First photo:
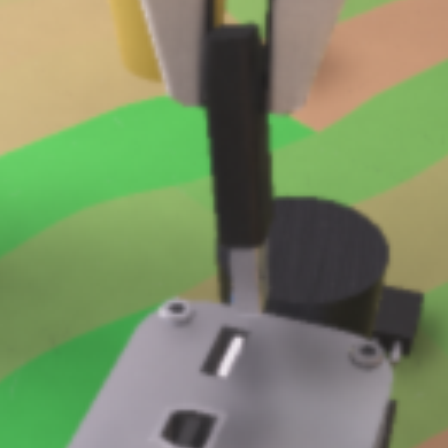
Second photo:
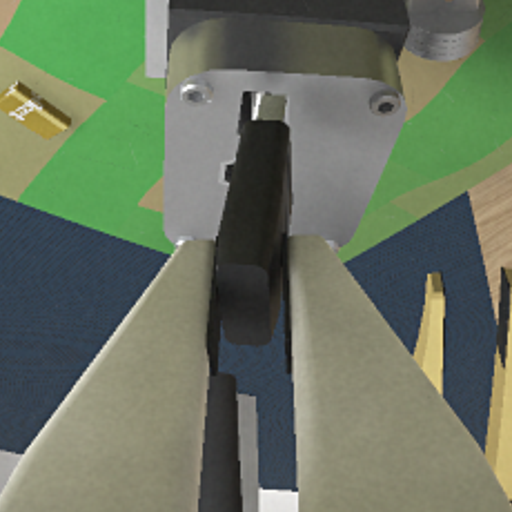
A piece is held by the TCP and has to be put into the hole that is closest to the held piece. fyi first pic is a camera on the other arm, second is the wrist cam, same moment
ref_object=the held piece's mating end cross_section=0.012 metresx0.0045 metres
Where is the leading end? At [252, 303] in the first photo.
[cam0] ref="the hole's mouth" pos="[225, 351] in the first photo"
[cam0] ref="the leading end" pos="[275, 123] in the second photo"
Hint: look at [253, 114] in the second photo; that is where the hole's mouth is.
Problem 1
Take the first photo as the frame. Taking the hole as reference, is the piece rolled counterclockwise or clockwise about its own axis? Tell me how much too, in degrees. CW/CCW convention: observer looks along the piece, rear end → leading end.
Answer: counterclockwise, 10°
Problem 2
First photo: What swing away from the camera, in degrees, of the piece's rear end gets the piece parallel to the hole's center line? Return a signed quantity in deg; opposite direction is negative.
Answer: -18
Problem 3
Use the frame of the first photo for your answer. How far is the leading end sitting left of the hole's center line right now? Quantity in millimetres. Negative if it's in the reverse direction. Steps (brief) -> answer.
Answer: Leading end at [252, 303], hole at [225, 351]
Gap along the axis ≈ 6.7 mm
Pushed straight in, it lands at [252, 333]
Its miss has a component of 26.8 px right
Scale that way ≈ 5.87 px/mm
Offset = 26.8 / 5.87 = 4.6 mm
Answer: -4.6
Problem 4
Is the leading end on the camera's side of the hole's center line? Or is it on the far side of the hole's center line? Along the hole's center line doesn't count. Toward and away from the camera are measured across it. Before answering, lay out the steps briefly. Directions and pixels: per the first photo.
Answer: The first photo: leading end at [252, 303], hole at [225, 351]
The second photo: leading end at [275, 123], hole at [253, 114]
Let g be the gap along the axis, d the offset away from the first photo's camera, and s the offset to the right in the first photo
s ≈ 4.6 mm
In the first photo it looks 8.0 mm out along the axis: 0.74 g + 0.67 d - 0.01 s = 8.0
In the second photo it looks 1.7 mm out along the axis: 0.77 g - 0.63 d - 0.11 s = 1.7
Solving: g = 6.7 mm, d = 4.6 mm
Answer: far side
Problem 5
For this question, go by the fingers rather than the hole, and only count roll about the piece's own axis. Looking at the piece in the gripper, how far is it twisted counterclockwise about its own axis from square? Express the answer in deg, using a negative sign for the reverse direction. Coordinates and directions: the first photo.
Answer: -1
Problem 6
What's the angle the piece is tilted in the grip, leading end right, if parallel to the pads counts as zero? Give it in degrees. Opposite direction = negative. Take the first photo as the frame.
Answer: 6
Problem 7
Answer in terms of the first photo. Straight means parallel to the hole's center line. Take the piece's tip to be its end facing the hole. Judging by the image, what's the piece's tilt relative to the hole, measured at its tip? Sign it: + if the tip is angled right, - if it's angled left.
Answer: 5°
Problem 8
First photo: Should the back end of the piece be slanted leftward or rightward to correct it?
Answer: It should be slanted rightward.
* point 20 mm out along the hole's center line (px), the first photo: [224, 254]
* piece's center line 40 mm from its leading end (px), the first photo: [233, 41]
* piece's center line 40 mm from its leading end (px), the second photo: [246, 299]
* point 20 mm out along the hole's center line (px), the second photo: [256, 207]
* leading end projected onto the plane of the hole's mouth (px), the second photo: [273, 94]
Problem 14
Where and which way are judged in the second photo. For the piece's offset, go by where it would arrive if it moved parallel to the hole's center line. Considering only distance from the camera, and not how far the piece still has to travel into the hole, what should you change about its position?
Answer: Move it farther from the camera
